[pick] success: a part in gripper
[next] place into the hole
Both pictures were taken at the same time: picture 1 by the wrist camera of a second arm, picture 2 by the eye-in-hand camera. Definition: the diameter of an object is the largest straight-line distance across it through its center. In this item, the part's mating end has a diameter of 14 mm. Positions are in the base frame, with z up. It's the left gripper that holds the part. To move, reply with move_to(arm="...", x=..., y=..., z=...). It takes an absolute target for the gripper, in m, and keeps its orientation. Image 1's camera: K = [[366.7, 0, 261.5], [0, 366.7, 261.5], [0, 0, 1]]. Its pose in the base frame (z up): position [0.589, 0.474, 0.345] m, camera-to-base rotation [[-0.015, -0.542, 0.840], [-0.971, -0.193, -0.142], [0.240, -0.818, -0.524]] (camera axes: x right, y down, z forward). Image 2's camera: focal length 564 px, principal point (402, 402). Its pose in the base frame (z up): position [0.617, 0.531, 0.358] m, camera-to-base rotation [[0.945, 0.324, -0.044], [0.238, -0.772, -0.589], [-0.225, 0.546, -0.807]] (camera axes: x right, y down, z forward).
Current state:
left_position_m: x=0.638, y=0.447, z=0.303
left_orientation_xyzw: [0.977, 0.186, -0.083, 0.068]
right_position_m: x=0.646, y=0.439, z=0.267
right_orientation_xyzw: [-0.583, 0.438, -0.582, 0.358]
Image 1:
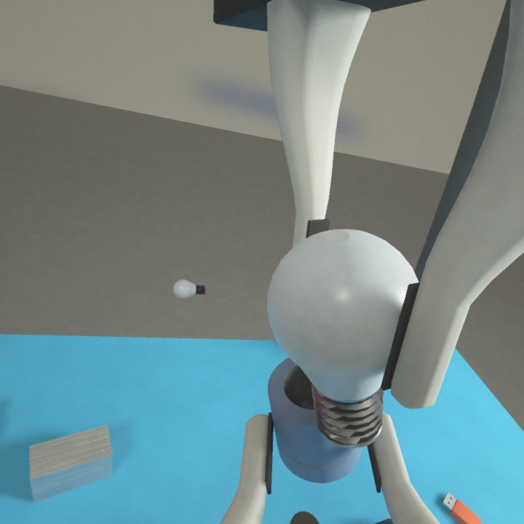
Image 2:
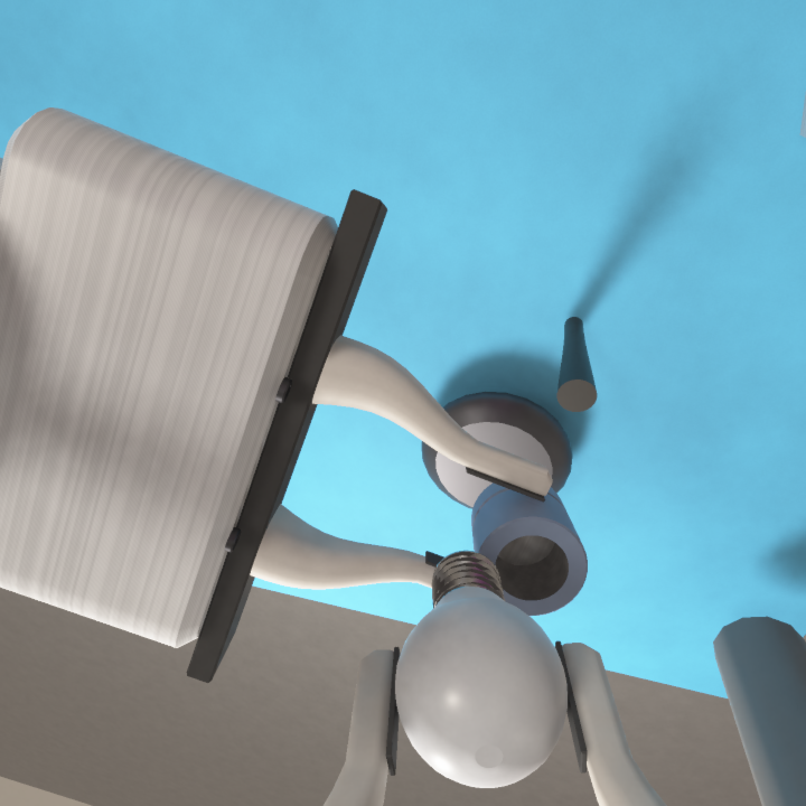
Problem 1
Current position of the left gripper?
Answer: x=0.638, y=0.447, z=0.303
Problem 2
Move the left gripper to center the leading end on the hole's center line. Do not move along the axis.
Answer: move_to(arm="left", x=0.650, y=0.452, z=0.300)
